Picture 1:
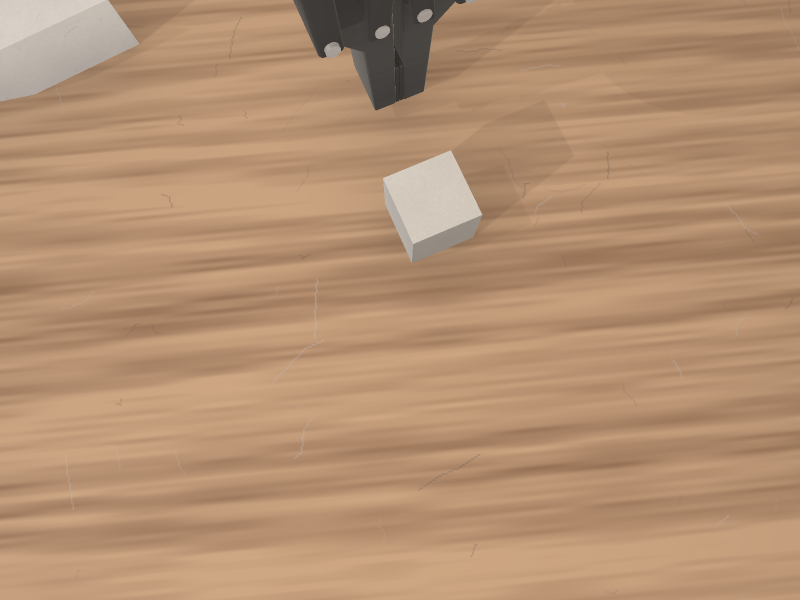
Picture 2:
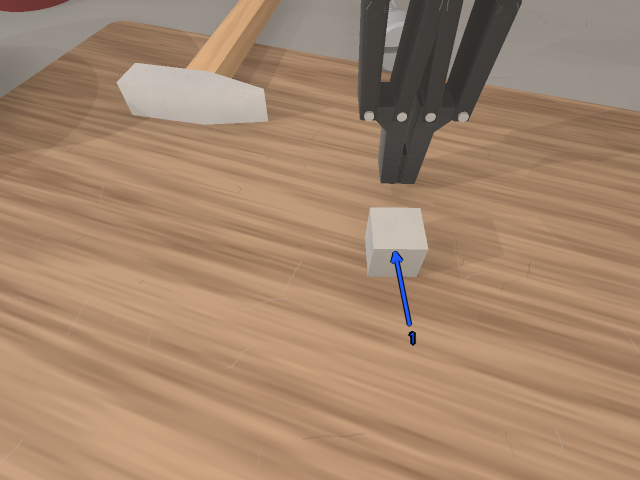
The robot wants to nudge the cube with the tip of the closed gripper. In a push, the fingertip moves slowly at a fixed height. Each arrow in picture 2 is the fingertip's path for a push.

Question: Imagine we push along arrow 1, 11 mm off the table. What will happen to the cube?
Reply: It slides along with almost no turn.
